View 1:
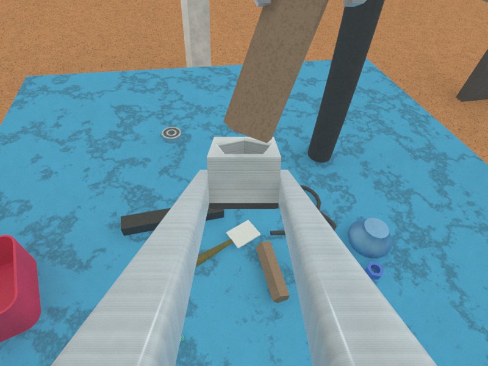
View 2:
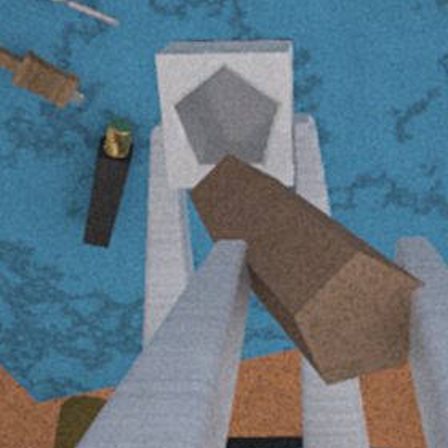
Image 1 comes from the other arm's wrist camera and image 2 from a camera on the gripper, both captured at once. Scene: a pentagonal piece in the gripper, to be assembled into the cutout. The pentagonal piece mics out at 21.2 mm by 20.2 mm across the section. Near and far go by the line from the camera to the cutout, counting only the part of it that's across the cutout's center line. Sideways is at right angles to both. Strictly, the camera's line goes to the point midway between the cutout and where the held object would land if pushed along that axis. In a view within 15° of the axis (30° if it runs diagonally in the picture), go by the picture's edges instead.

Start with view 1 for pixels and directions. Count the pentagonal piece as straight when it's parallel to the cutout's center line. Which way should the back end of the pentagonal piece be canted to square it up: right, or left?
It should be canted left.
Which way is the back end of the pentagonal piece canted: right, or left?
It's canted right.
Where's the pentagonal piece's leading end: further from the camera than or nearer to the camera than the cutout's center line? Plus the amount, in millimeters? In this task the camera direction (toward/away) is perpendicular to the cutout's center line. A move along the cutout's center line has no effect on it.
Nearer, 15.8 mm
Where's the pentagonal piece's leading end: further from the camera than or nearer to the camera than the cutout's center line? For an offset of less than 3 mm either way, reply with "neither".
Nearer
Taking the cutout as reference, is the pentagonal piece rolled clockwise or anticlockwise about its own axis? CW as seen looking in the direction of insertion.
Anticlockwise
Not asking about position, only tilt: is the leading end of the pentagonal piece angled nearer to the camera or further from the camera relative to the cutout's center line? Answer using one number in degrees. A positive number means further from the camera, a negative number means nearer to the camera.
-4.0
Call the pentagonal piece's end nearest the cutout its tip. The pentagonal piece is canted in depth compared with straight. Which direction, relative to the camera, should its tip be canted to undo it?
Away from the camera
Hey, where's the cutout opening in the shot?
(243, 146)
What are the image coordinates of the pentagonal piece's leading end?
(248, 132)
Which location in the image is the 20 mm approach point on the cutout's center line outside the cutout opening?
(243, 101)
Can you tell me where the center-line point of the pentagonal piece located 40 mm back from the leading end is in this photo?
(288, 26)
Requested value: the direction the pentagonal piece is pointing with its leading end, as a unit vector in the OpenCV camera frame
[-0.35, 0.88, 0.32]
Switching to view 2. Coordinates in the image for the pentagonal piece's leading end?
(234, 199)
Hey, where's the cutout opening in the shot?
(226, 122)
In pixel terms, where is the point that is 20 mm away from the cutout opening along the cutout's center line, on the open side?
(216, 144)
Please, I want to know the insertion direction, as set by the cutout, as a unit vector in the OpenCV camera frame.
[0.00, -0.41, 0.91]
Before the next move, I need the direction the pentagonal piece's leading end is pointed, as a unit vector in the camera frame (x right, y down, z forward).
[-0.35, -0.32, 0.88]
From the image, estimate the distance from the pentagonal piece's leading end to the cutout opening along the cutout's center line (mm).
10.4 mm
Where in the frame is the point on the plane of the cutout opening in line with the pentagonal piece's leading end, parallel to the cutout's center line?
(238, 185)
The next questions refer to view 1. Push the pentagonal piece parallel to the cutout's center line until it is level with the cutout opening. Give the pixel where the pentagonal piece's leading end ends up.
(248, 157)
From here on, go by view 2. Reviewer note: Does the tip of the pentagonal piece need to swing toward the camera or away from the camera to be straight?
The tip needs to swing 11.7° toward the camera.
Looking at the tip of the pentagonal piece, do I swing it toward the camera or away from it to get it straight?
Toward
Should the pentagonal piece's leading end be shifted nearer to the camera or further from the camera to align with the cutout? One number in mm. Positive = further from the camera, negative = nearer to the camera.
-13.8
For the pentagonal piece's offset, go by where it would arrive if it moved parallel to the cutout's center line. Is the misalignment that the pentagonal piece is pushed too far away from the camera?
Yes
